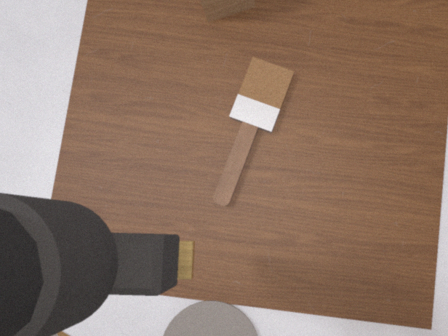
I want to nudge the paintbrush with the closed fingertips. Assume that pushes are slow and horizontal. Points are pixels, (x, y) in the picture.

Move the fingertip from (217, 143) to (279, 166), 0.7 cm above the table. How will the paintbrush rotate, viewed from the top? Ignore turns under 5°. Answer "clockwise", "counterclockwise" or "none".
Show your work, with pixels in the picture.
In the picture, it goes mostly right.
The center of mass is at (252, 120).
The push's line passes below the center of mass.
Pushing right, below the center of mass, turns it counterclockwise.
Answer: counterclockwise
